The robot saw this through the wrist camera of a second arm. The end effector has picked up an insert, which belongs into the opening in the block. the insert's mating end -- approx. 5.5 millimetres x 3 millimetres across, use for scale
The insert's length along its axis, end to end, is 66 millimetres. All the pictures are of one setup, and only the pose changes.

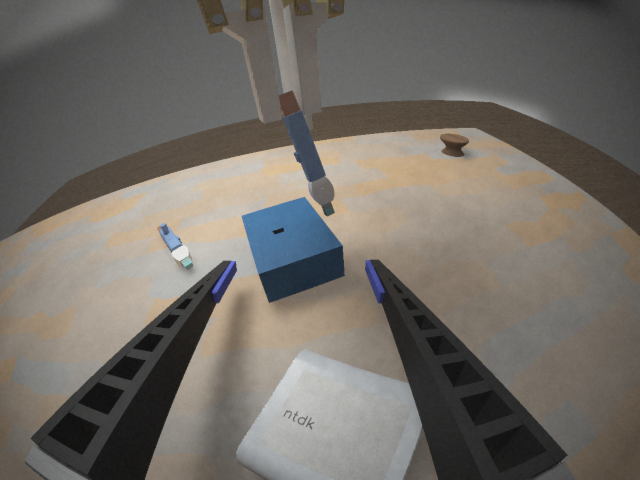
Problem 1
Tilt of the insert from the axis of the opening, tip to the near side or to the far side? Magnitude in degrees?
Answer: near side, 7°

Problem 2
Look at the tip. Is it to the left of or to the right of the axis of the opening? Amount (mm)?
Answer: right, 28.1 mm
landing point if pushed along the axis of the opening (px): x=330, y=215

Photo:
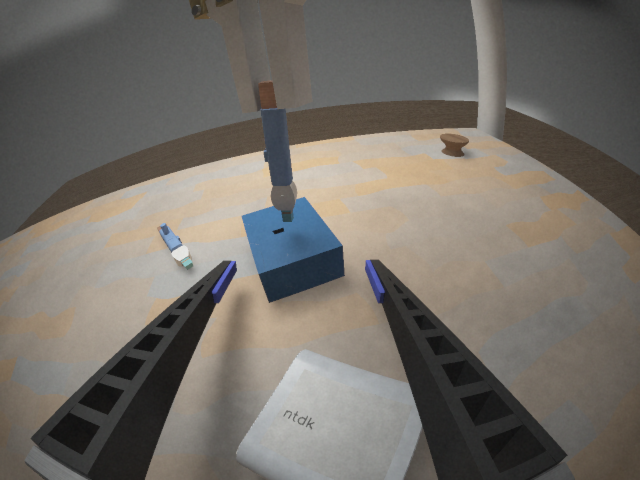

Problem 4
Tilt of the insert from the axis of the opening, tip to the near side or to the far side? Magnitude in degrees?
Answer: far side, 4°

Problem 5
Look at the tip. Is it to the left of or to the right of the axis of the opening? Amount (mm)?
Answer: right, 5.7 mm
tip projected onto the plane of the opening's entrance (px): x=290, y=232

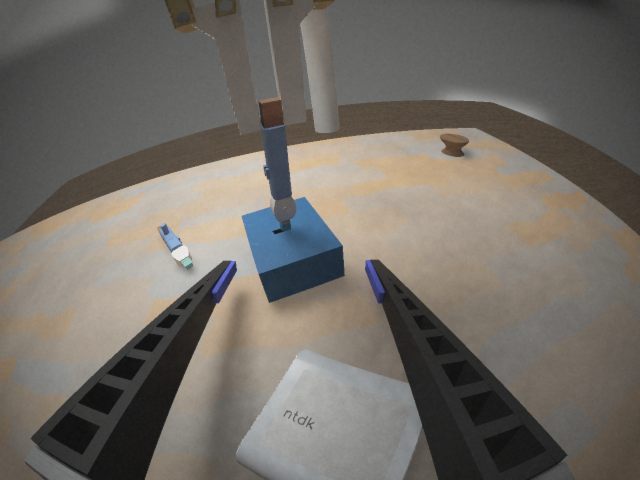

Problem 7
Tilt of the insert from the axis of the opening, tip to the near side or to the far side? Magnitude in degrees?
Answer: far side, 8°

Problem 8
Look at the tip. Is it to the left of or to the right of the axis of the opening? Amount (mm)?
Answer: right, 4.1 mm
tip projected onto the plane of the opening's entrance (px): x=286, y=229

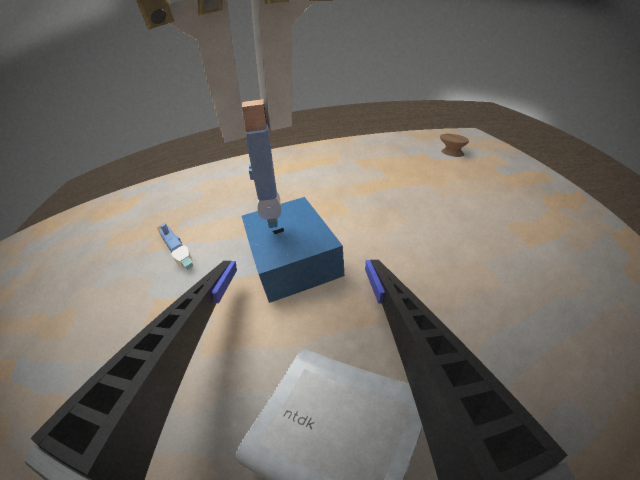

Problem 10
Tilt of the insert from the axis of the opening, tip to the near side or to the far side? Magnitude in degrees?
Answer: far side, 15°

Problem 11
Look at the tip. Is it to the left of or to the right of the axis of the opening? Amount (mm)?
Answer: left, 2.1 mm
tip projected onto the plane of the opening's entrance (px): x=274, y=230

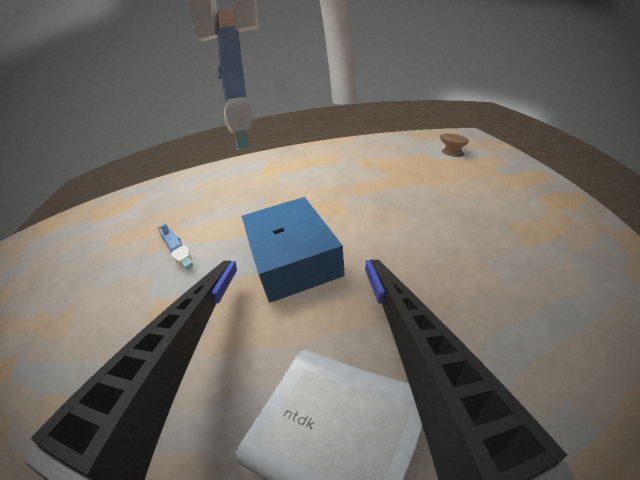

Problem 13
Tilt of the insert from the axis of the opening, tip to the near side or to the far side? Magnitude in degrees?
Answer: near side, 18°

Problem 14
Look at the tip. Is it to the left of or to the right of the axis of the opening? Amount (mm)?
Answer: left, 7.1 mm
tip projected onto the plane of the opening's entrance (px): x=265, y=236

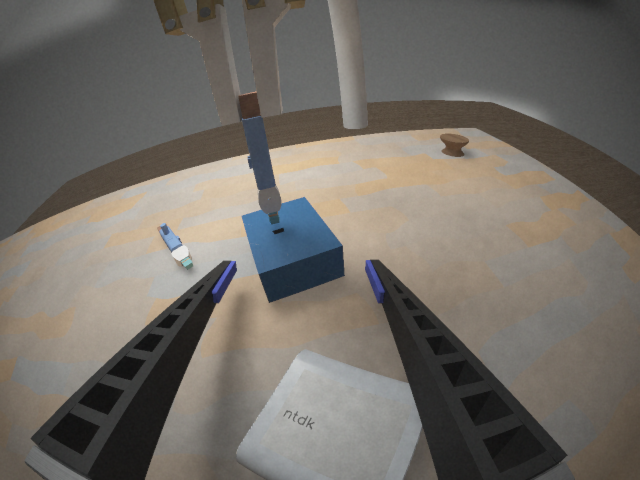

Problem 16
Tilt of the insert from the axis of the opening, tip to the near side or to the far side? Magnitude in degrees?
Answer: 0°

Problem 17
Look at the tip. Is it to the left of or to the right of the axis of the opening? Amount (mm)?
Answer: left, 0.8 mm
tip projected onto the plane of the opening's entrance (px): x=276, y=226

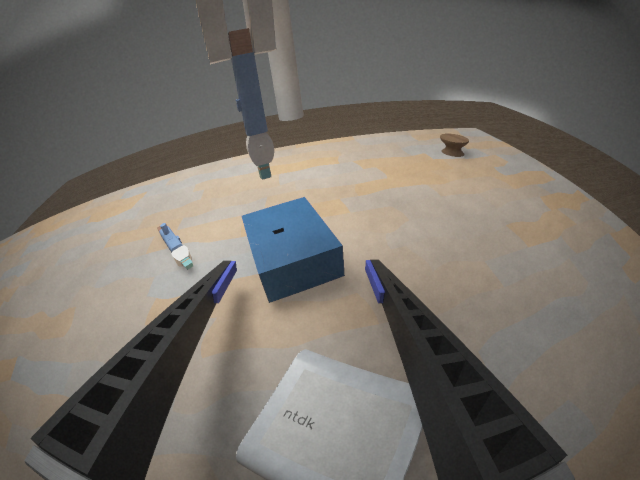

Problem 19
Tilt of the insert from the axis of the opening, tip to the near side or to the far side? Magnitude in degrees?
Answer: 0°

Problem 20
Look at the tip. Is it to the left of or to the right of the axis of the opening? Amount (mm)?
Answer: 0.0 mm
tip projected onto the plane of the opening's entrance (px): x=278, y=231

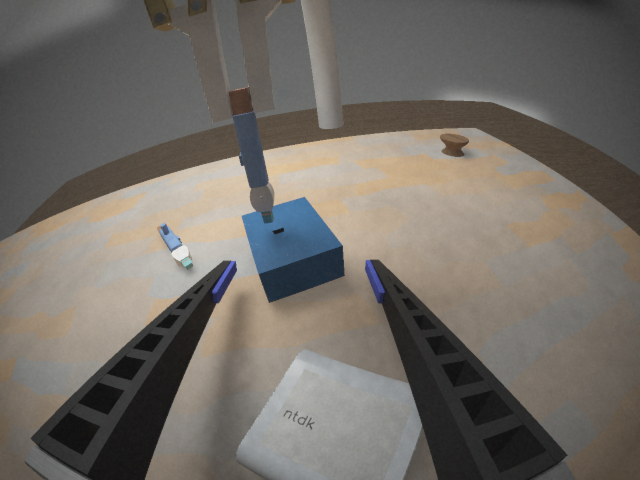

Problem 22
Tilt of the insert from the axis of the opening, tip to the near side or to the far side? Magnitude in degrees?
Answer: 0°

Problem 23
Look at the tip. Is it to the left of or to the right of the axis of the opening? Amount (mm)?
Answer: left, 3.8 mm
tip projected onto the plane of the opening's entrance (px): x=271, y=230
